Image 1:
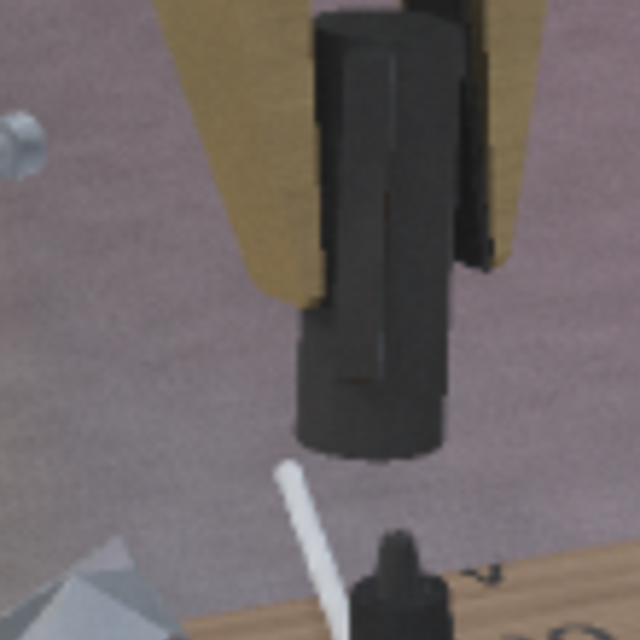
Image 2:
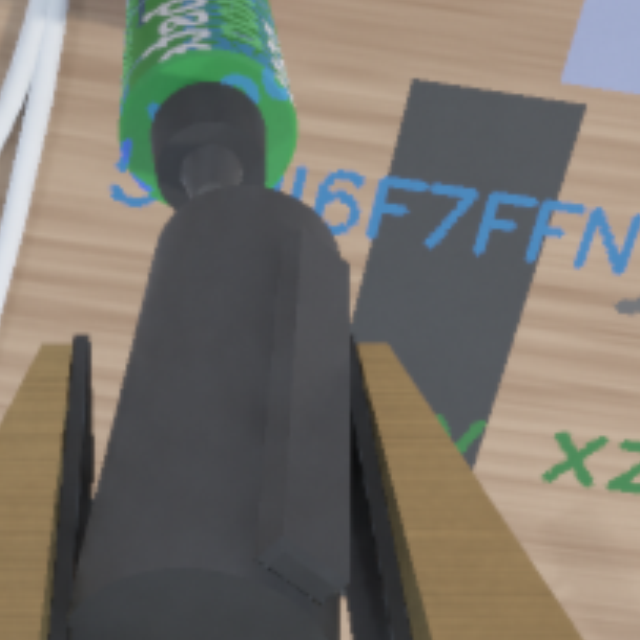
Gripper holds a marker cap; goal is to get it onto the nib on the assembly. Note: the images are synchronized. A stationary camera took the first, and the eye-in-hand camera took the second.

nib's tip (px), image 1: (397, 537)
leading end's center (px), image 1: (369, 440)
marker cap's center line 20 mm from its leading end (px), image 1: (376, 265)
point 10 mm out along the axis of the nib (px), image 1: (393, 454)
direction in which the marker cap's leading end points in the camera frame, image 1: [-0.07, 0.96, 0.29]
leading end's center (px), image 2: (247, 266)
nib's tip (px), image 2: (213, 200)
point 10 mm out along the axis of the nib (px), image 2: (217, 248)
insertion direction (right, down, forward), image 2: [0.00, -0.43, 0.90]
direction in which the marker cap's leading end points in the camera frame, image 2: [0.12, -0.47, 0.87]
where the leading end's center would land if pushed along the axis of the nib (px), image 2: (240, 207)
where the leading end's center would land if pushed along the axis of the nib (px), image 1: (374, 540)

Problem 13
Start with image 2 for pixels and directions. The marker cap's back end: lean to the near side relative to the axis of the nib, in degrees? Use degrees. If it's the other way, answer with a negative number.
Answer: -2

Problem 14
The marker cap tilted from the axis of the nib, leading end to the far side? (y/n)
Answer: no

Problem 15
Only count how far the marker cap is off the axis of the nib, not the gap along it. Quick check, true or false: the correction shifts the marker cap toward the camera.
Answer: True

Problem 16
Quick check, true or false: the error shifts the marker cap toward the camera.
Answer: False

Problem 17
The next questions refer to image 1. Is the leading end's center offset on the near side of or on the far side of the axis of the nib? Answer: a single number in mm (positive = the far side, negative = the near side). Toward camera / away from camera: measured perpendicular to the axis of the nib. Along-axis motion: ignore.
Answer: -0.5
